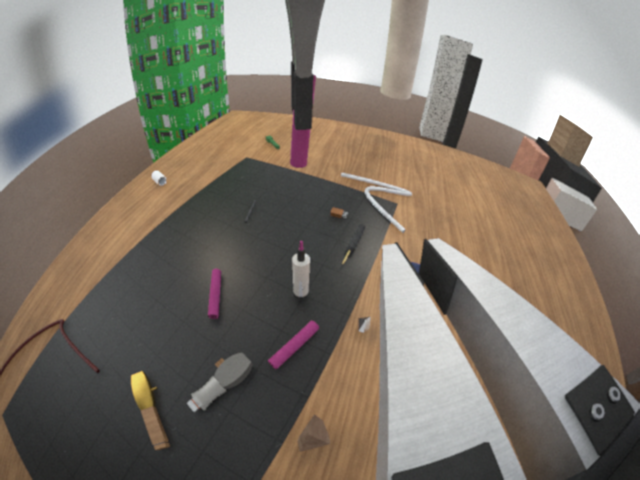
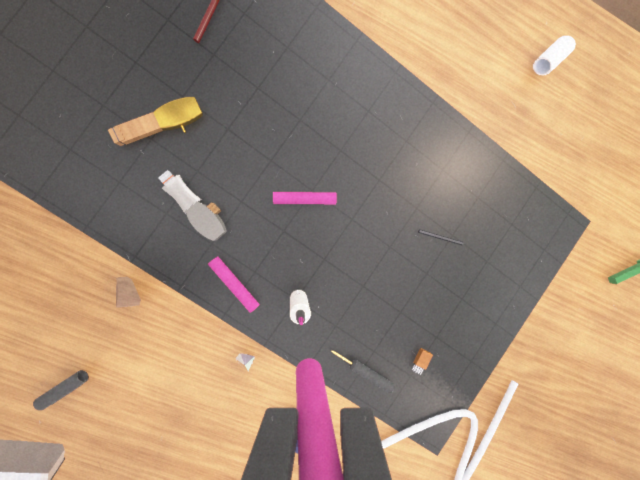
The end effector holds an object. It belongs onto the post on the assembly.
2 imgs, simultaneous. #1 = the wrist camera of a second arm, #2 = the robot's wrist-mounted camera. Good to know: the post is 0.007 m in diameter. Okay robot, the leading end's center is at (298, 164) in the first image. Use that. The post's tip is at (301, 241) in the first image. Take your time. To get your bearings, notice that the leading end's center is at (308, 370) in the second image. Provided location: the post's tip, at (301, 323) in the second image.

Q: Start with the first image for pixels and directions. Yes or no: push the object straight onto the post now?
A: No. Tilt the object's back end 3° to the left, pivoting on its leading end. Move the object 3 mm to the right. Then guide it straight on.
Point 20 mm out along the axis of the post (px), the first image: (301, 223)
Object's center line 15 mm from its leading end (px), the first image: (300, 142)
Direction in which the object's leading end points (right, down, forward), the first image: [-0.11, 0.69, 0.71]
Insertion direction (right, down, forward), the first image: [-0.06, 0.69, 0.72]
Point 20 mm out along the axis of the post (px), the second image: (302, 334)
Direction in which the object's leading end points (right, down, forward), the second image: [-0.12, -0.08, 0.99]
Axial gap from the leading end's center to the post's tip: 69 mm
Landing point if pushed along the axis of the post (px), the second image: (302, 319)
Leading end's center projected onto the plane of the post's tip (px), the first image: (297, 241)
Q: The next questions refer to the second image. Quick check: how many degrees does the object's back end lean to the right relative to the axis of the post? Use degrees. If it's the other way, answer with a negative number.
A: 0
